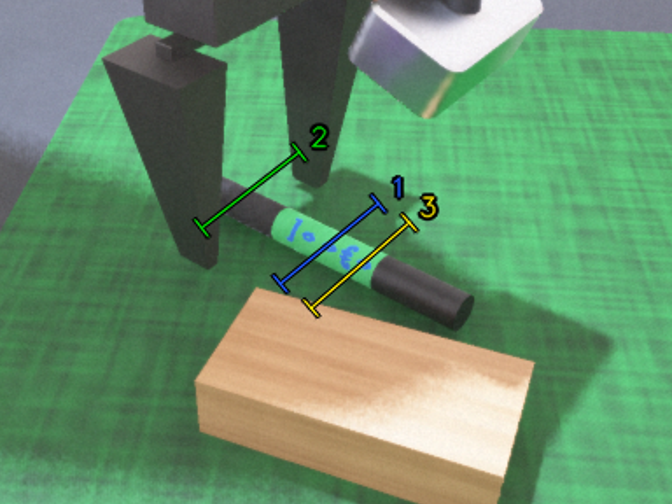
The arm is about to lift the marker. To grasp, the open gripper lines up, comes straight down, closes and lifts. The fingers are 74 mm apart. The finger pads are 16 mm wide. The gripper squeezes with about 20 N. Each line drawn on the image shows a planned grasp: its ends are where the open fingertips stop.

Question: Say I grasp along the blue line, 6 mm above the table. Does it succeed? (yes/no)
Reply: yes
